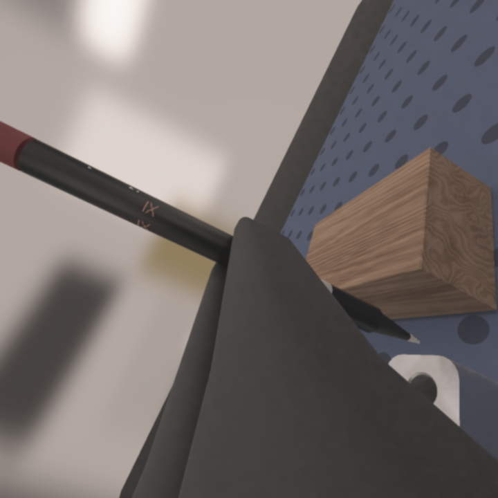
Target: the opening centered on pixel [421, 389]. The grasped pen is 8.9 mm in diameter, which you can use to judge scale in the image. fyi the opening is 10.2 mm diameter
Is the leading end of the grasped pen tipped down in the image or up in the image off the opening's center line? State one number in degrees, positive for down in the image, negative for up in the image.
0
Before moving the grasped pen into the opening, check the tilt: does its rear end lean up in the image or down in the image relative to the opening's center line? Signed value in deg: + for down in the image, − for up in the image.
0
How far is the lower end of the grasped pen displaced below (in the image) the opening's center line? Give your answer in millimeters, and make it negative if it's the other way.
-14.0
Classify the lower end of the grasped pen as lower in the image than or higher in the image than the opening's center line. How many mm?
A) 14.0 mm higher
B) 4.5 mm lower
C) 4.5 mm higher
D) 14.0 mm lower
A
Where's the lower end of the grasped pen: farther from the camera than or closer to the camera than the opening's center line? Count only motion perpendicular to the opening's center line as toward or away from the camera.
Farther
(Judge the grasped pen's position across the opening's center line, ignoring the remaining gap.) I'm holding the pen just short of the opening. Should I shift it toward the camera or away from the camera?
I should shift it toward the camera.
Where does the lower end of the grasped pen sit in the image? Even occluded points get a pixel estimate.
(418, 342)
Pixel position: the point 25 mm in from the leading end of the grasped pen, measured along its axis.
(359, 313)
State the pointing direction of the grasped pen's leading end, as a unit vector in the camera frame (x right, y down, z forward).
[0.88, 0.43, 0.20]
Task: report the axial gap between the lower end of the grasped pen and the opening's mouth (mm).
6.1
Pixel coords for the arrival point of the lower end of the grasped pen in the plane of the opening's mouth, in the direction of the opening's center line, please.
(432, 348)
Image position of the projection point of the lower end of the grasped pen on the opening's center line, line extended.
(407, 383)
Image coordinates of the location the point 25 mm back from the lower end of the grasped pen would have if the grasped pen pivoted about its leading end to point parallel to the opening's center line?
(359, 313)
